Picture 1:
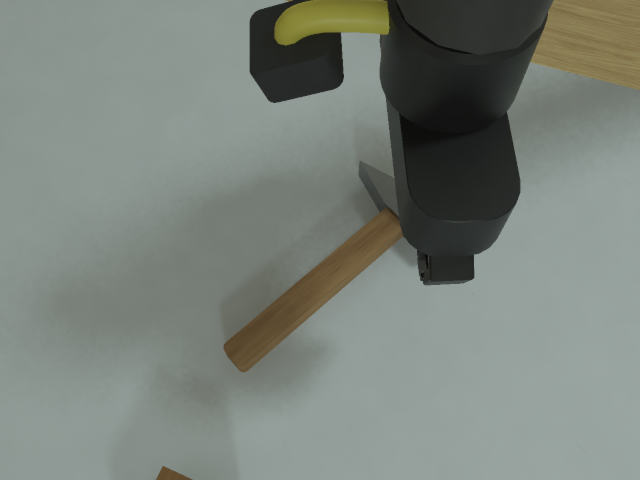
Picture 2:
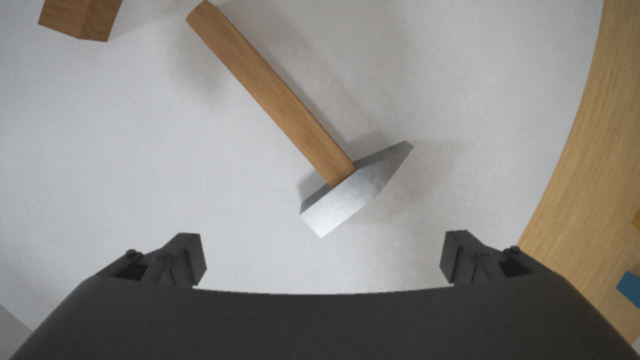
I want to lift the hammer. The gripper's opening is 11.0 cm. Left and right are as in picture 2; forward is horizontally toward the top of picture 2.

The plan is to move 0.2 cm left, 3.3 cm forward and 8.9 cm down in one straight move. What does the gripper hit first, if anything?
The hammer

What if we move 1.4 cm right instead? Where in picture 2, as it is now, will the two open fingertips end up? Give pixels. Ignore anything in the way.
[231, 253] and [467, 247]

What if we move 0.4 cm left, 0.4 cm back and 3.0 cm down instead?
[216, 229] and [414, 228]

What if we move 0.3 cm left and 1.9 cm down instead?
[210, 232] and [424, 231]

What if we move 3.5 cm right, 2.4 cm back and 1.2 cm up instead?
[278, 313] and [502, 296]

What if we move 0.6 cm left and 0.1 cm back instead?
[193, 251] and [430, 251]

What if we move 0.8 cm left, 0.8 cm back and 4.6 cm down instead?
[219, 223] and [401, 222]

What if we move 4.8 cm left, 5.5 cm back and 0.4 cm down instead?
[153, 318] and [335, 332]

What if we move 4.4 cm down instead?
[229, 213] and [416, 212]
